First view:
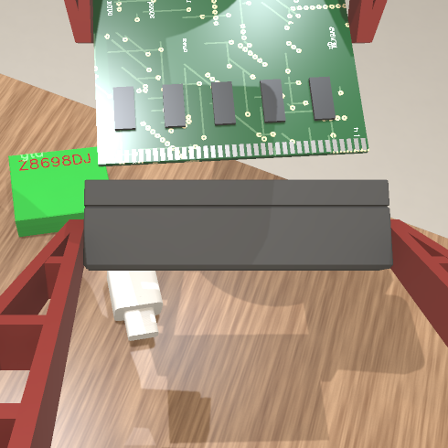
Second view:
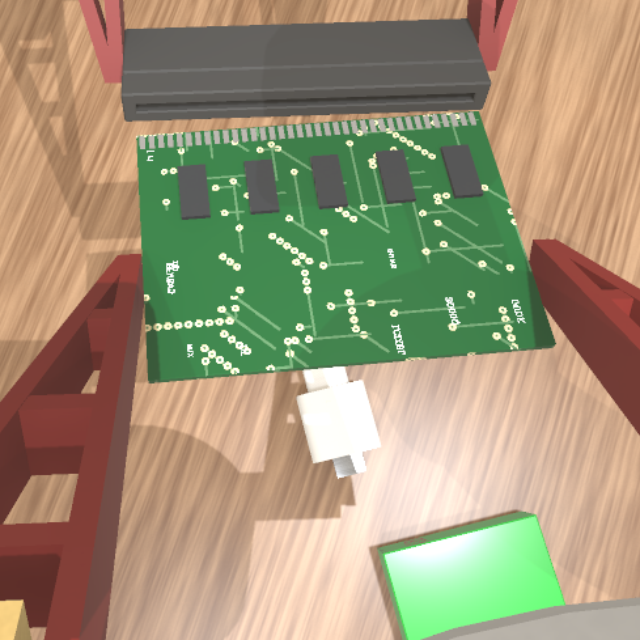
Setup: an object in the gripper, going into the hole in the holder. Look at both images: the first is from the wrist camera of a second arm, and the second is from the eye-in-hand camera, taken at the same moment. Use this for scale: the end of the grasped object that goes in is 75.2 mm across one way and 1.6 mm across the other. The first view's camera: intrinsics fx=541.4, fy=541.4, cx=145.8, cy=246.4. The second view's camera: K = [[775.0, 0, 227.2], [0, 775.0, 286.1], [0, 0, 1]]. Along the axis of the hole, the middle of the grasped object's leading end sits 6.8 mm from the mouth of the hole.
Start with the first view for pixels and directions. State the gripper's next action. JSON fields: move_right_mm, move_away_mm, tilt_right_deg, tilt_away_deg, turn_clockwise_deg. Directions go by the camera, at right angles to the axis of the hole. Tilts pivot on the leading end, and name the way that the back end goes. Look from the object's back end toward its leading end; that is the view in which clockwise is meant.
{"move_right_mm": 0.0, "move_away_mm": -0.2, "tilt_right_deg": 4, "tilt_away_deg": -5, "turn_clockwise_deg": 0}
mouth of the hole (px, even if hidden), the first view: (234, 182)
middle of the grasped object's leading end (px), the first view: (233, 159)
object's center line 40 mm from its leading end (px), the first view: (221, 32)
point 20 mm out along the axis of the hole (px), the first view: (232, 113)
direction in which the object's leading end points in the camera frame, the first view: [0.05, 0.97, -0.23]
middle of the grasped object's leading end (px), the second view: (308, 125)
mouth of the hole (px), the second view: (305, 103)
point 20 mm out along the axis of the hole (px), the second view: (315, 168)
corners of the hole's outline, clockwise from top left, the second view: (141, 104), (470, 94), (467, 101), (142, 112)
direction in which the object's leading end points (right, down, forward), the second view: [-0.09, -0.87, 0.49]
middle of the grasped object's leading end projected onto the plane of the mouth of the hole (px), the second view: (305, 103)
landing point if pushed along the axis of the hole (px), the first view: (234, 183)
